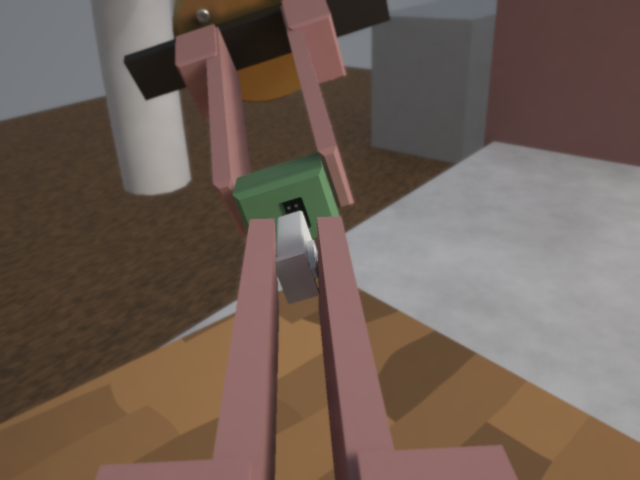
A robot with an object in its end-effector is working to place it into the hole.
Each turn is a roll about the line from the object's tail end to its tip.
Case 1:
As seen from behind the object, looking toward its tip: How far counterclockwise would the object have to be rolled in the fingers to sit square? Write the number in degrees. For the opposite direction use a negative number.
-16.3
